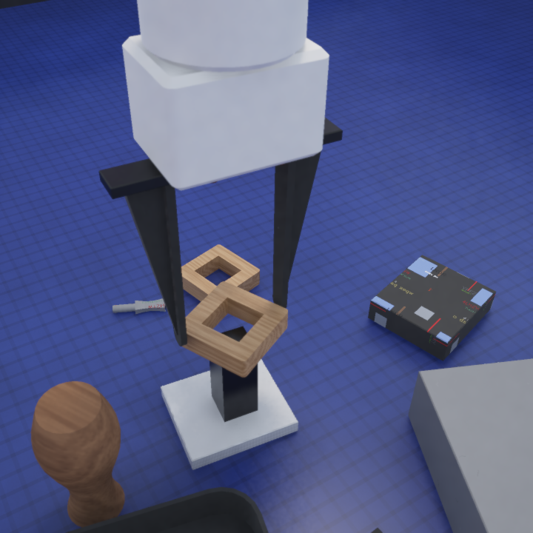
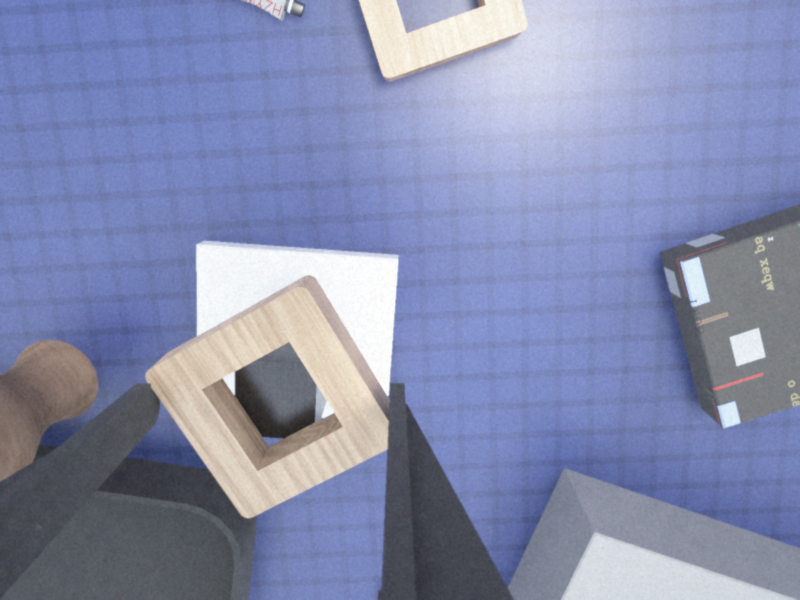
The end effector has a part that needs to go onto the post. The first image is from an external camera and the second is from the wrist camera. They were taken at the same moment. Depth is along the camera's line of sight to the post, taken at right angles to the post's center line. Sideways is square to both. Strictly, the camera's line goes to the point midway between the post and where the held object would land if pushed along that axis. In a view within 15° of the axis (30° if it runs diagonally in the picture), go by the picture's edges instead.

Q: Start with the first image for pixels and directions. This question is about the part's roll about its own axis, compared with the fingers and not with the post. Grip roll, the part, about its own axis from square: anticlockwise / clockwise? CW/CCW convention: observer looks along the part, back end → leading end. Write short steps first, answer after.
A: Across its leading end, its midline runs from (201, 319) to (267, 351)
Square in the fingers, that would run from (216, 309) to (252, 362)
So it's rolled about 29° anticlockwise
Answer: anticlockwise

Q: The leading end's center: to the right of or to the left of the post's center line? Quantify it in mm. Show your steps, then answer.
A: Leading end at (233, 335), post at (232, 344)
Gap along the axis ≈ 2.0 mm
Pushed straight on, it lands at (233, 337)
Its miss has a component of 1.1 px to the right
Scale that way ≈ 1.73 px/mm
Offset = 1.1 / 1.73 = 0.6 mm
Answer: right, 0.6 mm

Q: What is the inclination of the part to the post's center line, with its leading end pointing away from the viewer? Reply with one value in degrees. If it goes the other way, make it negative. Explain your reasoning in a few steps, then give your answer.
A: If it were straight, the part would be seen about 44° from end-on
It's seen about 43° from end-on
Its back end leans 44 - 43 = 1° toward the viewer, so its leading end points away from the viewer
Answer: 1

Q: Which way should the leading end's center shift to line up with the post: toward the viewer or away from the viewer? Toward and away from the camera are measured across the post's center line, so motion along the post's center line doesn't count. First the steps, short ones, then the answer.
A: The first image: leading end at (233, 335), post at (232, 344)
The second image: leading end at (283, 387), post at (275, 400)
Let g be the gap along the axis, d the offset away from the first image's camera, and s the offset to the right in the first image
s ≈ 0.7 mm
In the first image it looks 5.3 mm out along the axis: 0.68 g + 0.73 d = 5.3
In the second image it looks -4.0 mm out along the axis: 0.43 g - 0.9 d - 0.05 s = -4.0
Solving: g = 2.0 mm, d = 5.4 mm
Answer: toward

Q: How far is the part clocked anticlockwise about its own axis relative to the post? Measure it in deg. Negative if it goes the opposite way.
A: 33

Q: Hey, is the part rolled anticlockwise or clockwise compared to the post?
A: anticlockwise
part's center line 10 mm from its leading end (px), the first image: (233, 323)
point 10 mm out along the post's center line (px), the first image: (232, 332)
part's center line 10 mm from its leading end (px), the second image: (275, 402)
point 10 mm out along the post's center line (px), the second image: (267, 415)
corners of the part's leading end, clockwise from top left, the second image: (162, 355), (312, 271), (402, 419), (257, 493)
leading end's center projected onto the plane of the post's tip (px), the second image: (284, 385)

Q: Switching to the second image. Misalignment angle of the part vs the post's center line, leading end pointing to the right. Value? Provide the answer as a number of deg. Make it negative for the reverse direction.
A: 0
